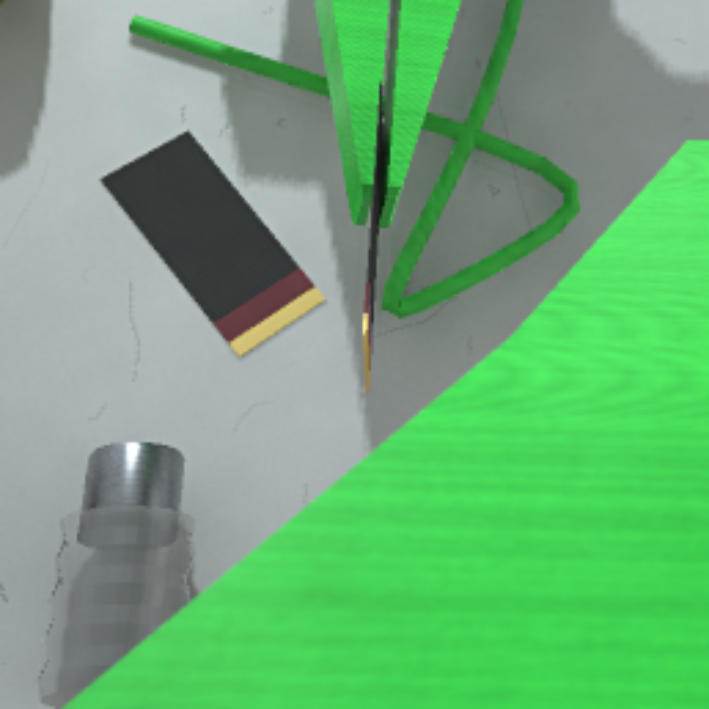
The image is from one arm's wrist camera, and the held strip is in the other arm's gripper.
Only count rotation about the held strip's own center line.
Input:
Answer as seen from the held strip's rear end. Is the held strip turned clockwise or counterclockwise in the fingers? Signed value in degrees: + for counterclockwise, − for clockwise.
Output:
-8.7
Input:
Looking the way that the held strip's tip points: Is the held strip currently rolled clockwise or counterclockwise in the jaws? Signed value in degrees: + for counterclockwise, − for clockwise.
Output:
-8.7
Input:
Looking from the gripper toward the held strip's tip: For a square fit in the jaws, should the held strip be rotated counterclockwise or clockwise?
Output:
counterclockwise
